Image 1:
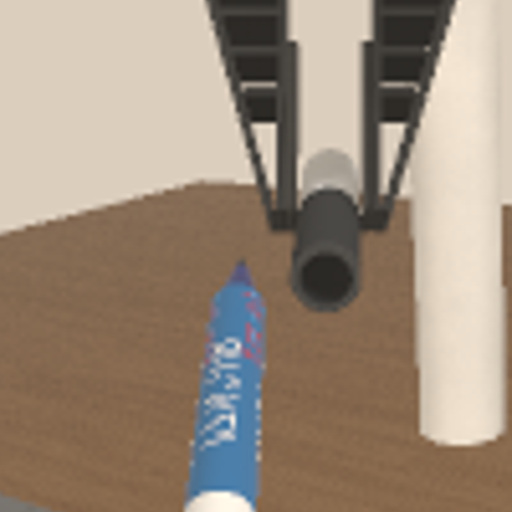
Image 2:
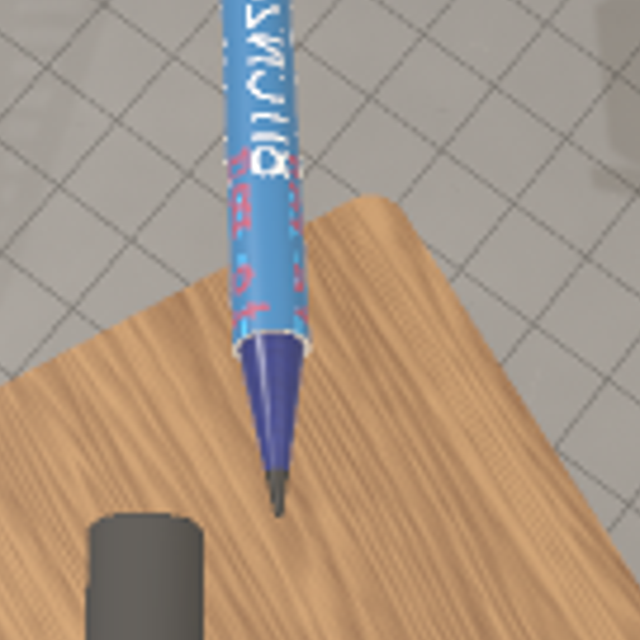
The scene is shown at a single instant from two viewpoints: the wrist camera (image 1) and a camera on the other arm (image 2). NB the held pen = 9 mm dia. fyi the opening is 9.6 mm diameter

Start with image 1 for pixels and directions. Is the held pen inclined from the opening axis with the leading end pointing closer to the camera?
Yes
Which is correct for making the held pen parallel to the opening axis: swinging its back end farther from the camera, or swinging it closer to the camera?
Closer
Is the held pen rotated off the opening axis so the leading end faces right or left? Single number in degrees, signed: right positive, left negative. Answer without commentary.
-3
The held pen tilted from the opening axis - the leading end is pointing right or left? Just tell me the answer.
Left
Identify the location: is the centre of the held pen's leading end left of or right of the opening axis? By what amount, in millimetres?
15.2 mm left
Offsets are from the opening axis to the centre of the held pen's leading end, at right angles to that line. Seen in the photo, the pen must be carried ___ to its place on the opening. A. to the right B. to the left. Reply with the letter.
A
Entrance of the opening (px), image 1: [325, 279]
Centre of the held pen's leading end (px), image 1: [242, 259]
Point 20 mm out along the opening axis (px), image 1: [323, 318]
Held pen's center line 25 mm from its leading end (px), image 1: [236, 320]
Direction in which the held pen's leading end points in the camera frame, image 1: [-0.01, -0.56, 0.83]
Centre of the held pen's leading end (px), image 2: [278, 516]
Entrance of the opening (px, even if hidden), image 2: [146, 527]
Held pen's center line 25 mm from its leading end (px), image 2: [270, 317]
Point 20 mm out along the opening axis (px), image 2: [150, 364]
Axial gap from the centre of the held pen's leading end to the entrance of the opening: 0.2 mm
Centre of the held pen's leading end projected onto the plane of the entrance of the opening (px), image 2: [278, 518]
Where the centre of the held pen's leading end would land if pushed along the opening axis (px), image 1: [242, 259]
